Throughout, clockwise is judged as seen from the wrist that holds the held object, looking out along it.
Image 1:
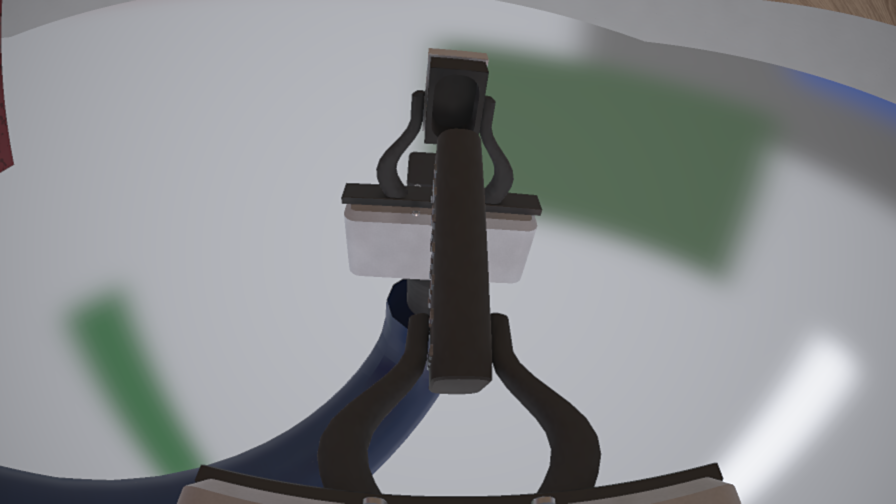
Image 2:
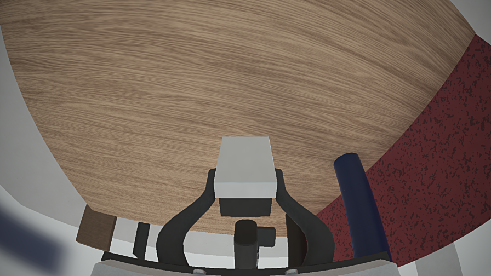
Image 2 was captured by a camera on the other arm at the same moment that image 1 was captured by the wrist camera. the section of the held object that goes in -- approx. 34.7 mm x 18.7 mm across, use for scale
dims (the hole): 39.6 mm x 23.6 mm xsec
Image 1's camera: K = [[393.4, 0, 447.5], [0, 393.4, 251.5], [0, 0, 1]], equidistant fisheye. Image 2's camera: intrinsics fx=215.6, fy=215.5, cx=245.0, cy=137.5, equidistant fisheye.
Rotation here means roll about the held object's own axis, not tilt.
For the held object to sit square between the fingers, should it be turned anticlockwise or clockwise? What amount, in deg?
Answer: Anticlockwise, 7 degrees
